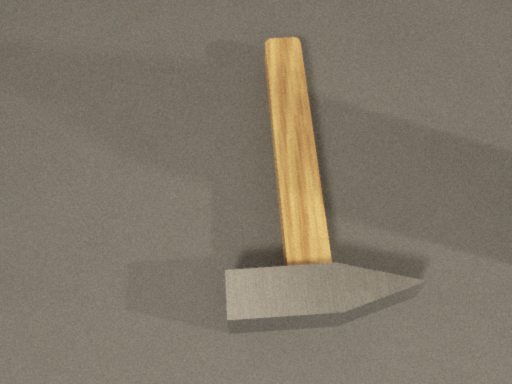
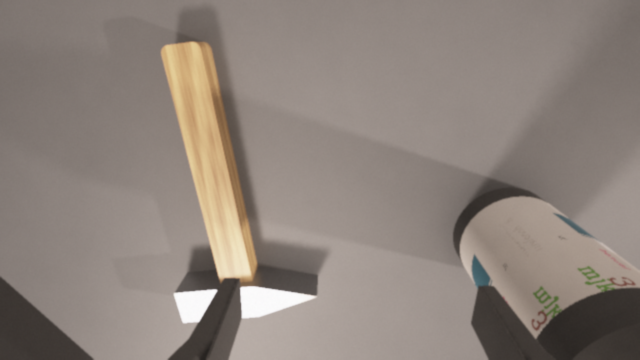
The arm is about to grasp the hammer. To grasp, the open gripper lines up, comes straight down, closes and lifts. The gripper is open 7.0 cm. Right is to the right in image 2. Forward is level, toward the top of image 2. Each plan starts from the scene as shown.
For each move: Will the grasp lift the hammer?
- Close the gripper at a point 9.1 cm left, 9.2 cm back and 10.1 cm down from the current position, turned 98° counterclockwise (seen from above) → No
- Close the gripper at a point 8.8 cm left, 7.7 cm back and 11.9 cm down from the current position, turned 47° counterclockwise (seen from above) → No
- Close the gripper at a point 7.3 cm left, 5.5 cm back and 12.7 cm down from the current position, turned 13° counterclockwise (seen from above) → Yes
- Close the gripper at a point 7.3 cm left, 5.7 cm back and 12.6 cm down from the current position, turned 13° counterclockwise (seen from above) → Yes
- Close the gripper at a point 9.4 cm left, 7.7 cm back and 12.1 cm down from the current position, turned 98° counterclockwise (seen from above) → Yes
